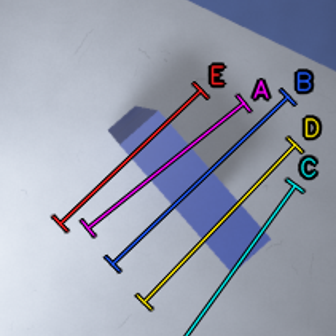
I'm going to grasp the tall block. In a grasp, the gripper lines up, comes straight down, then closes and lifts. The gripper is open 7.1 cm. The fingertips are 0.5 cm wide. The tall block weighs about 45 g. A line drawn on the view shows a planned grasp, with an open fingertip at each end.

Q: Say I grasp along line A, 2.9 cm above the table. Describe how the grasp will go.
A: It's held firmly, and lifts cleanly.
